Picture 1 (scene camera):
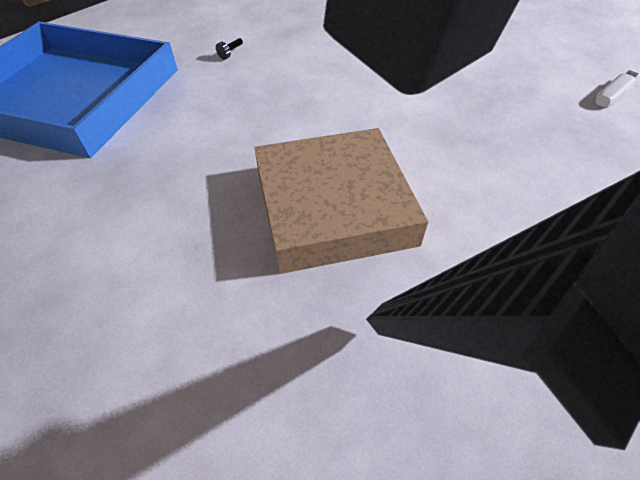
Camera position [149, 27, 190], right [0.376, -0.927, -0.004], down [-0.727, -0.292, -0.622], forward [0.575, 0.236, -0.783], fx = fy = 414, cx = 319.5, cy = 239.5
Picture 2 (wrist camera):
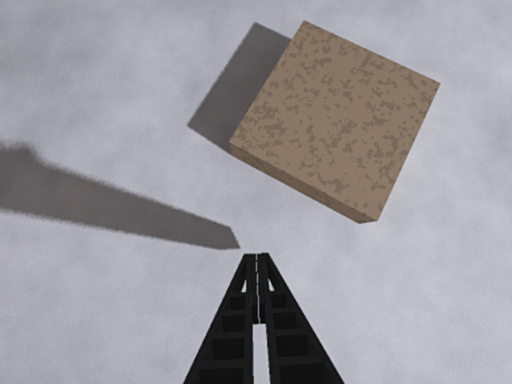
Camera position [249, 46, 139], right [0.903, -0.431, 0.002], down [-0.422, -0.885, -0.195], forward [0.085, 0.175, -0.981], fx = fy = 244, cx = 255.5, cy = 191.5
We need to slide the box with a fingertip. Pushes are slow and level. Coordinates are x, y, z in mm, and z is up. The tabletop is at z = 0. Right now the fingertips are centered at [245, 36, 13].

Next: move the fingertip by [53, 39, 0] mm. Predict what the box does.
It slides along with almost no turn.

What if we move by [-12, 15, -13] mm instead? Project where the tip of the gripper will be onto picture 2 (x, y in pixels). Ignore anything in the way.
[224, 243]
